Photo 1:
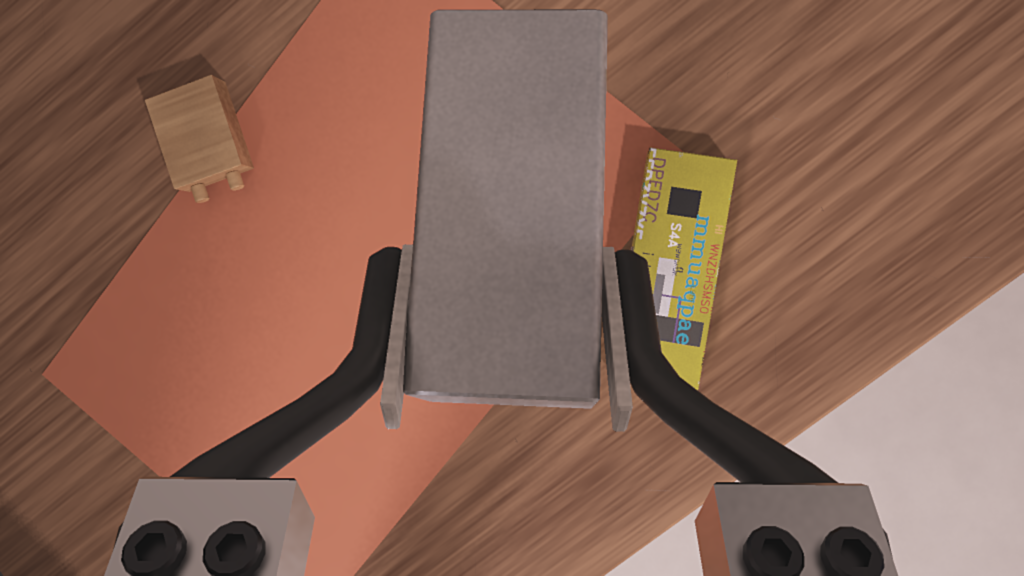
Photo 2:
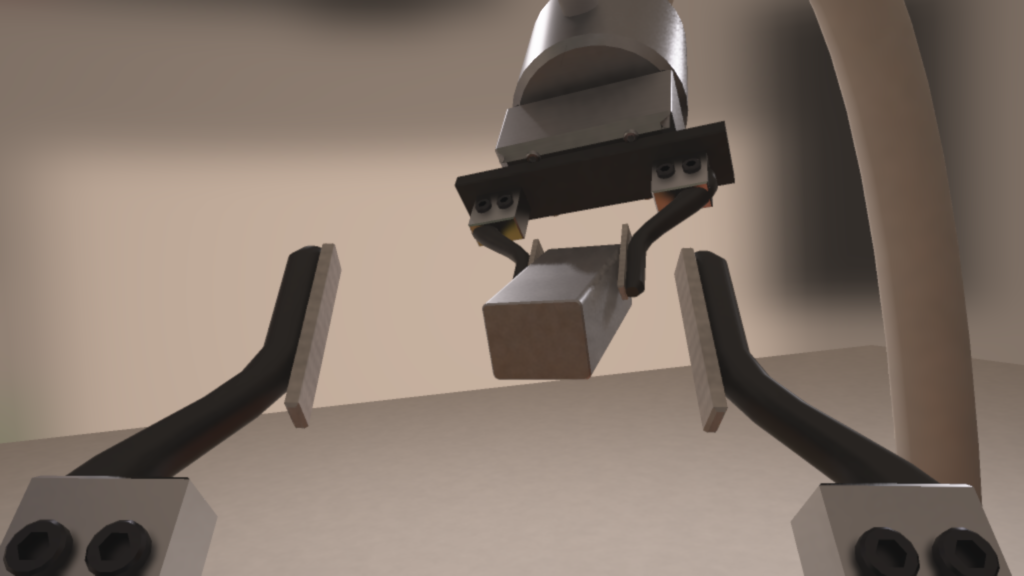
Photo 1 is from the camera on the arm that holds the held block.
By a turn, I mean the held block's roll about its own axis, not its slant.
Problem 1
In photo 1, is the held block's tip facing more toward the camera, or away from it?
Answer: Away

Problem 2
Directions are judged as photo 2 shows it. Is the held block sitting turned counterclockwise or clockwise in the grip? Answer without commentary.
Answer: Clockwise

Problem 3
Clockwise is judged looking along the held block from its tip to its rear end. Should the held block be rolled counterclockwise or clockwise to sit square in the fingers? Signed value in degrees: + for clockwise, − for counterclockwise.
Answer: -5

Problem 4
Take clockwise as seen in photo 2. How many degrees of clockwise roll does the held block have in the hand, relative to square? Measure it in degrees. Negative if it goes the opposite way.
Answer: 5
